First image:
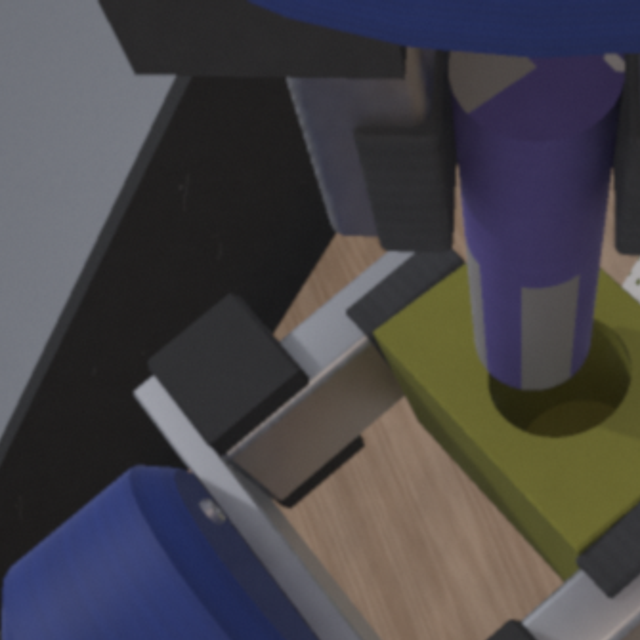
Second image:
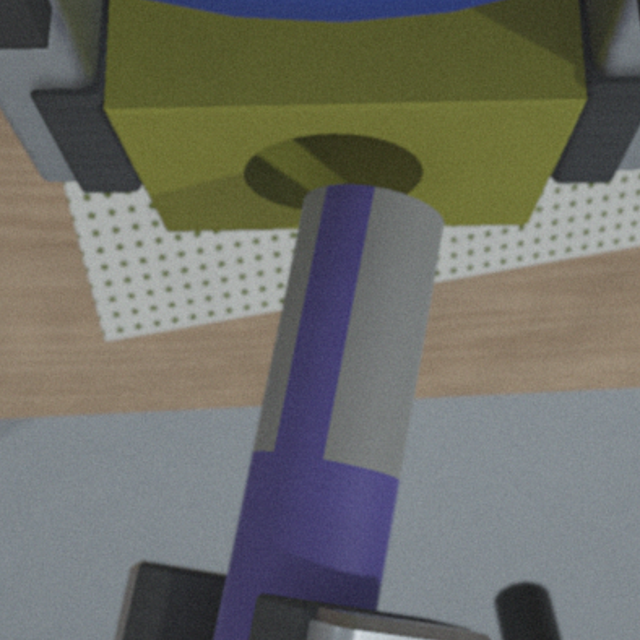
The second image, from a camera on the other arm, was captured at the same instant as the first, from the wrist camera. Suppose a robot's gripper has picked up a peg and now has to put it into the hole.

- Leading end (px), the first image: (532, 336)
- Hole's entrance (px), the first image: (559, 373)
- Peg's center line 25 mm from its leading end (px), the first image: (533, 262)
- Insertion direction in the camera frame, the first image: [0.15, 0.44, 0.89]
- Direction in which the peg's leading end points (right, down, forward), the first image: [-0.01, 0.32, 0.95]
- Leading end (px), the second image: (373, 214)
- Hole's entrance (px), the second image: (333, 176)
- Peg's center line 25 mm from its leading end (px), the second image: (340, 391)
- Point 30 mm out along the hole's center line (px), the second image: (336, 386)
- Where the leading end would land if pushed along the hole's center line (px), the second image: (372, 174)
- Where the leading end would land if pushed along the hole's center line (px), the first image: (537, 355)
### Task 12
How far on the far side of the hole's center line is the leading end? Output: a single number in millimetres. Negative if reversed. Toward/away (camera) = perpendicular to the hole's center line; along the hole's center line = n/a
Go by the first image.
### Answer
4.7
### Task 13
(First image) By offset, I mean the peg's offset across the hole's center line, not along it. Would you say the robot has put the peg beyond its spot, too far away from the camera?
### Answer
Yes
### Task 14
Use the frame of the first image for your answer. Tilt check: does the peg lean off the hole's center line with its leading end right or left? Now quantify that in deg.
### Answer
7° left
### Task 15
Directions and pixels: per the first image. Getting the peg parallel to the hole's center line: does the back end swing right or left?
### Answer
Left
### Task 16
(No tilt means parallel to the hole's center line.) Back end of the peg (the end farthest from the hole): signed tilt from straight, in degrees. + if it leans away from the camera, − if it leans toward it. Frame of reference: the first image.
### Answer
-9°
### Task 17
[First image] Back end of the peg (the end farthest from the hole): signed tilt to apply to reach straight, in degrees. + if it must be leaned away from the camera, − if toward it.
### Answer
9°
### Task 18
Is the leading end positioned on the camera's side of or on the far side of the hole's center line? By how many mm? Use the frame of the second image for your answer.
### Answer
0.3 mm to the camera's side
